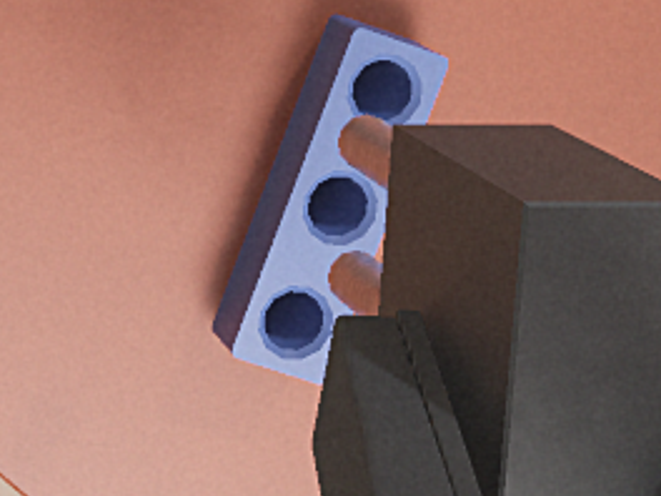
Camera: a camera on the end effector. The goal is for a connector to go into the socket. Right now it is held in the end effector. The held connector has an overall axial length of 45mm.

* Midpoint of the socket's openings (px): [340, 208]
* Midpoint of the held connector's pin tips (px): [353, 276]
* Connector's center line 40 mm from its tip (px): [558, 439]
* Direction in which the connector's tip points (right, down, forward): [-0.17, -0.16, 0.97]
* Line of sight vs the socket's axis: 23 deg
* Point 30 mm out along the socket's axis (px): [453, 298]
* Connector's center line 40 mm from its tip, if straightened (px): [538, 437]
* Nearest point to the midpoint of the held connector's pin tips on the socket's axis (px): [419, 271]
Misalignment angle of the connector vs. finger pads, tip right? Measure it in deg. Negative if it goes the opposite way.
-8
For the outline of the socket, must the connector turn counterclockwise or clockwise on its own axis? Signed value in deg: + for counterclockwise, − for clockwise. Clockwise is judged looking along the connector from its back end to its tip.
-17
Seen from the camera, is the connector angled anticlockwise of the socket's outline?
Yes
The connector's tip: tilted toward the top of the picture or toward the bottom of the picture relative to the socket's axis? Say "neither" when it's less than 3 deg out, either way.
neither
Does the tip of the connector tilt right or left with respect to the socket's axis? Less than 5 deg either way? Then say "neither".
neither
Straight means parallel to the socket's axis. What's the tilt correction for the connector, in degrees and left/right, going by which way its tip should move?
2° right
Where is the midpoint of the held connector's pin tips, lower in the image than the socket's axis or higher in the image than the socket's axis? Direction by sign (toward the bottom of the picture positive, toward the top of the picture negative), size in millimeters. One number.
0.2
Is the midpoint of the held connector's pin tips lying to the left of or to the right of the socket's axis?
Left
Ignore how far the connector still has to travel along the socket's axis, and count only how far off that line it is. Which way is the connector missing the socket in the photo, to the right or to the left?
It's missing it to the left.
